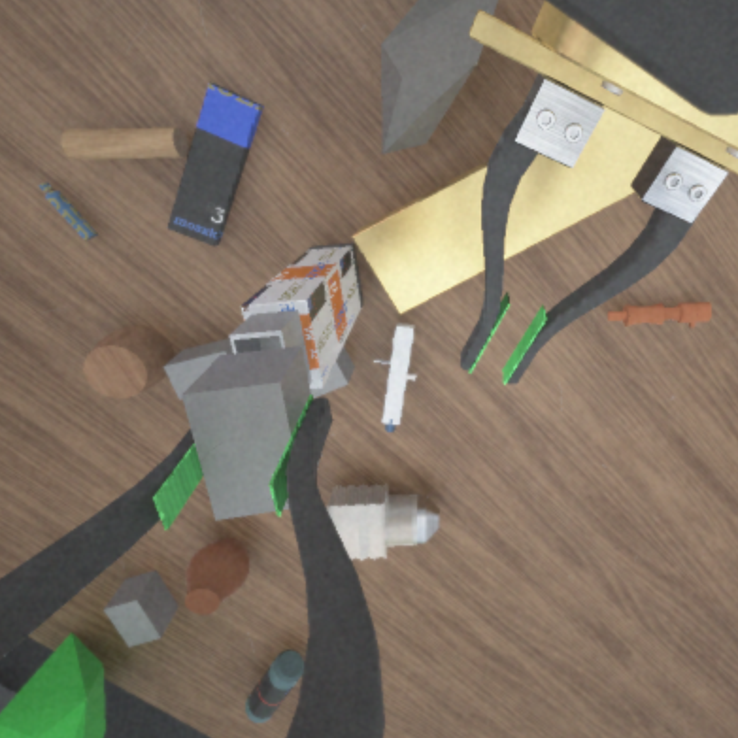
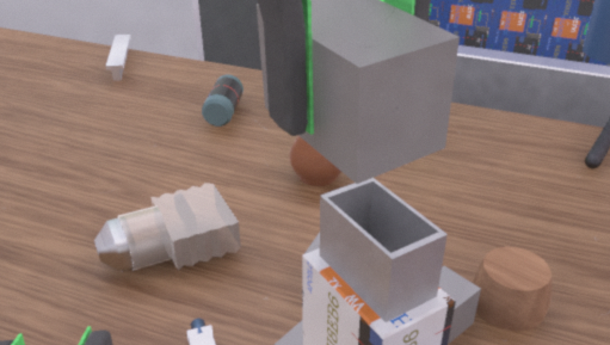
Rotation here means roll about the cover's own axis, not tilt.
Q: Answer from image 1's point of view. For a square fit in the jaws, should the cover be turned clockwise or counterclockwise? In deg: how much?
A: 0°
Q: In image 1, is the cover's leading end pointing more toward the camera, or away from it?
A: away
